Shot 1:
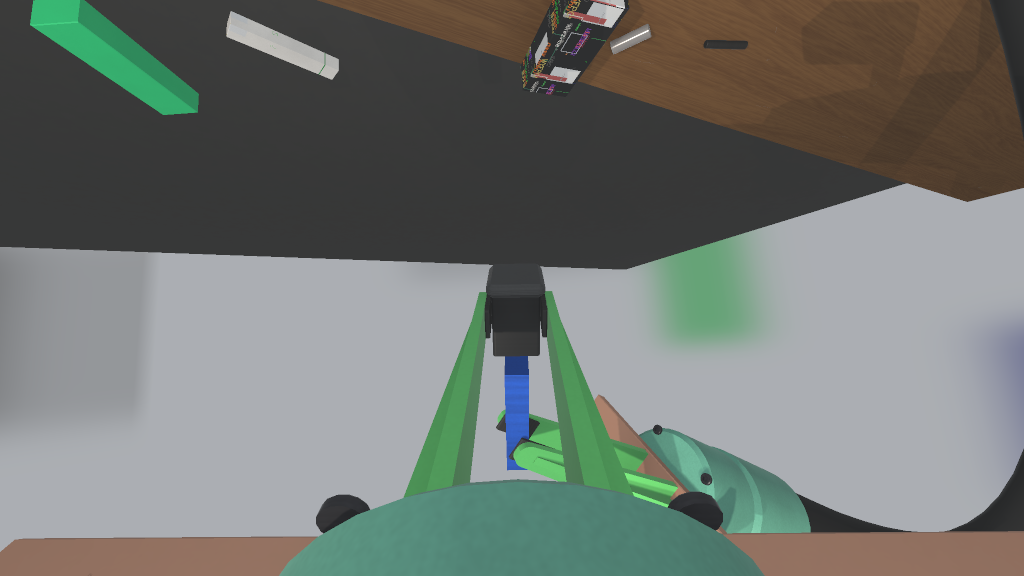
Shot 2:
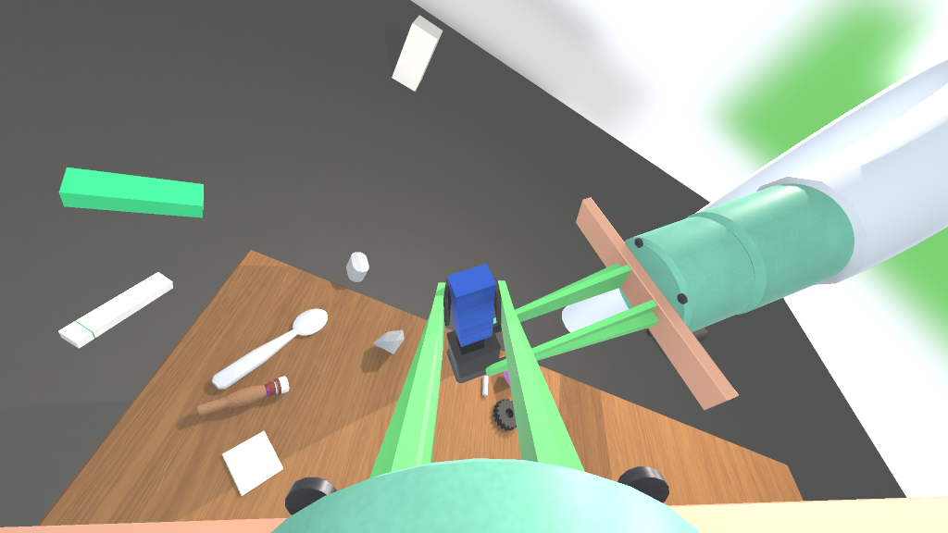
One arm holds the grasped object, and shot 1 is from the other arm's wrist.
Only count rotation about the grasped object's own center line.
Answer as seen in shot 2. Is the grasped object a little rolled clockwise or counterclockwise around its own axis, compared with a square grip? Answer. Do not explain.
counterclockwise
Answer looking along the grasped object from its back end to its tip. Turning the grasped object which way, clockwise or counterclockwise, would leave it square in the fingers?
clockwise
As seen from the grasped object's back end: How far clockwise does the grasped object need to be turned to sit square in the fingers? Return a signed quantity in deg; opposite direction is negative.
+19
